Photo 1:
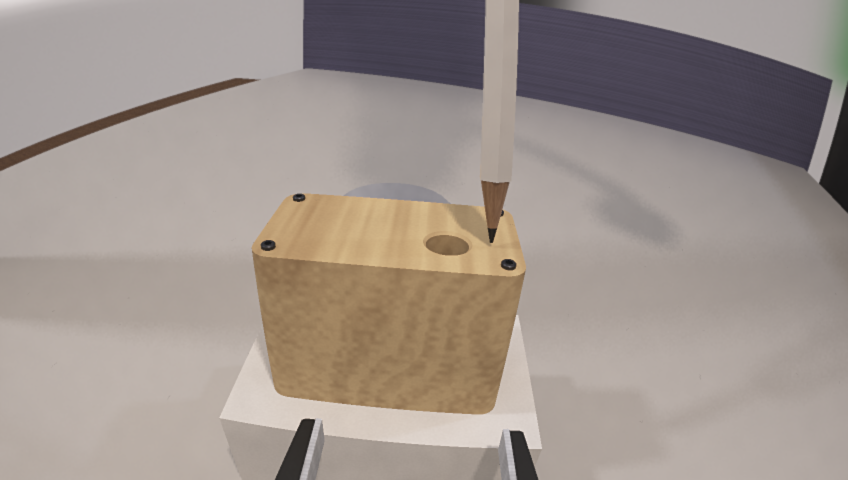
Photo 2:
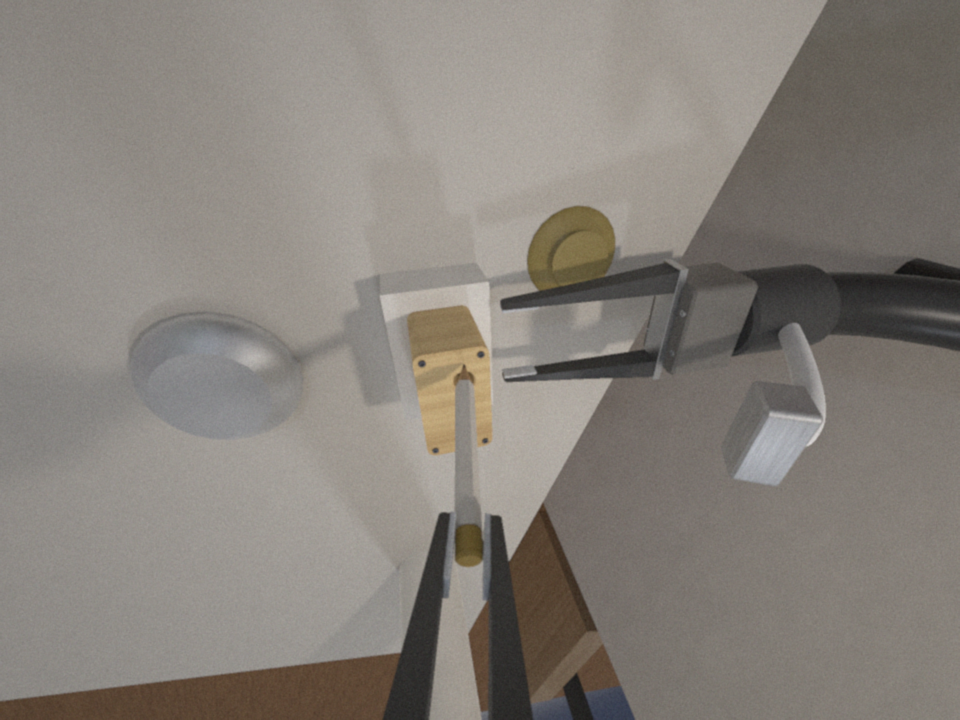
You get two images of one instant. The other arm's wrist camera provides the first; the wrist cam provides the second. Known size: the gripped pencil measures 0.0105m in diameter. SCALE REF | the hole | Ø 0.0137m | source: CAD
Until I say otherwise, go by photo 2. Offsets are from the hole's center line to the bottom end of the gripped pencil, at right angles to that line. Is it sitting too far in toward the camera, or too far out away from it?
Too far in toward the camera
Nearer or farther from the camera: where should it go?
farther
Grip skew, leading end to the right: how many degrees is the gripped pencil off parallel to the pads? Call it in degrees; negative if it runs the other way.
-5
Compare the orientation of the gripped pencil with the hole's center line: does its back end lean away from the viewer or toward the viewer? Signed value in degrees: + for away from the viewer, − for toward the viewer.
1
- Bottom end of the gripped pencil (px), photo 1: (491, 242)
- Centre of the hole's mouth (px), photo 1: (447, 242)
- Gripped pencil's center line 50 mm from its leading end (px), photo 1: (499, 79)
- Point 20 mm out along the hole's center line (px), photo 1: (453, 183)
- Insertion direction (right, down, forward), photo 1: [-0.07, 0.87, 0.49]
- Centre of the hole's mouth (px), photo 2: (464, 381)
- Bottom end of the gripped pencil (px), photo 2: (464, 364)
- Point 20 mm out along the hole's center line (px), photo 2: (470, 401)
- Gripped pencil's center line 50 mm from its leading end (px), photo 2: (465, 425)
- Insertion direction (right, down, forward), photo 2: [-0.22, -0.53, 0.82]
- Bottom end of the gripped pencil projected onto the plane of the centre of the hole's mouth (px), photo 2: (463, 363)
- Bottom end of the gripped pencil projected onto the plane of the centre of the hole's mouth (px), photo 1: (490, 247)
